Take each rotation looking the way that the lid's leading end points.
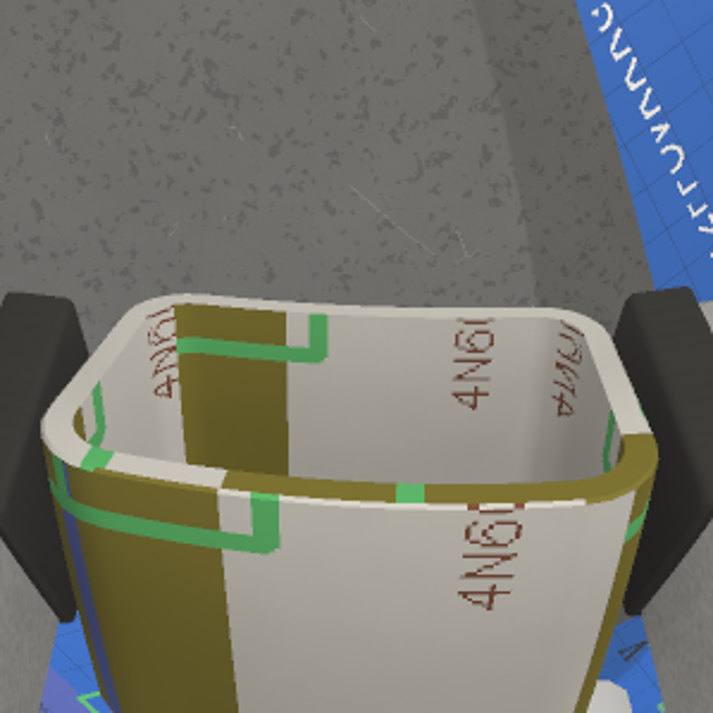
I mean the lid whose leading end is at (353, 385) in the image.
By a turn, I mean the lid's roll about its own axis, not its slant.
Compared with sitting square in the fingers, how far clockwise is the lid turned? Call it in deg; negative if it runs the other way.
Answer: -6
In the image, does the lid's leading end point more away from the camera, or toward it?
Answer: toward
